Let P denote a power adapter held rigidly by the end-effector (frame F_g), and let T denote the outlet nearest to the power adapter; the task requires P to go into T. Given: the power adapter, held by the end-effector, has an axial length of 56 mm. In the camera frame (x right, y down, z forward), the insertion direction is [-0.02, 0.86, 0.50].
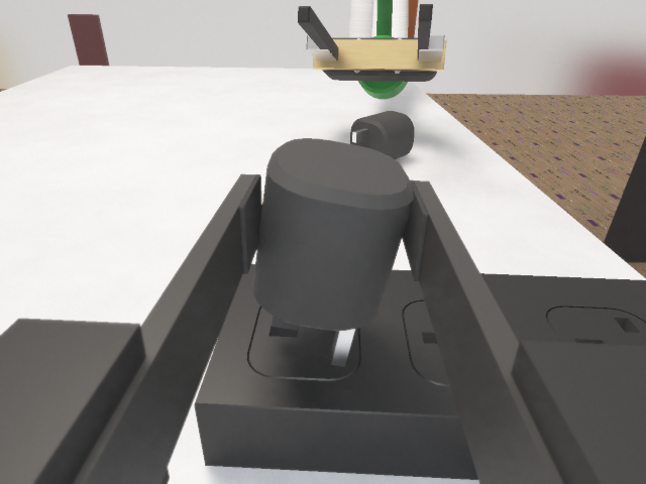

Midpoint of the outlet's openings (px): (306, 332)
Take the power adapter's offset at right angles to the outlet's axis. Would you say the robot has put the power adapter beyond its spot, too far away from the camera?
No
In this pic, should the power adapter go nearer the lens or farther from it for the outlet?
Farther
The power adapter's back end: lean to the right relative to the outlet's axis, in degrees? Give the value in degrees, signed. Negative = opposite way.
8.8
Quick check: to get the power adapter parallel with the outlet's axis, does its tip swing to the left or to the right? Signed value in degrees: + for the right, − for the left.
8.8
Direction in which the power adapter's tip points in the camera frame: [-0.17, 0.85, 0.50]
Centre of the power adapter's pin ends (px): (308, 329)
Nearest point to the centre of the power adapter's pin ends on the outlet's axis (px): (306, 319)
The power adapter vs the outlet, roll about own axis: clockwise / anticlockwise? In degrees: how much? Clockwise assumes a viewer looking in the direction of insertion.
Anticlockwise, 0.2°
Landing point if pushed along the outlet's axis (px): (308, 342)
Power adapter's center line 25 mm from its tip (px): (322, 263)
